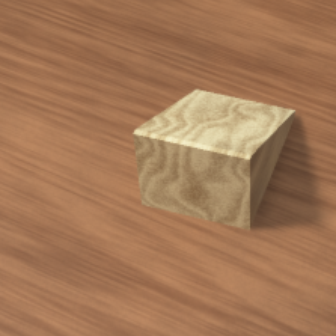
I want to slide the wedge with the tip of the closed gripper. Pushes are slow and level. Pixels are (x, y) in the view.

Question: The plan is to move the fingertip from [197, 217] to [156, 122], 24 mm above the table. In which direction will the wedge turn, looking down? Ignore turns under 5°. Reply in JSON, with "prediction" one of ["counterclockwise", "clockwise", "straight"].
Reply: {"prediction": "clockwise"}
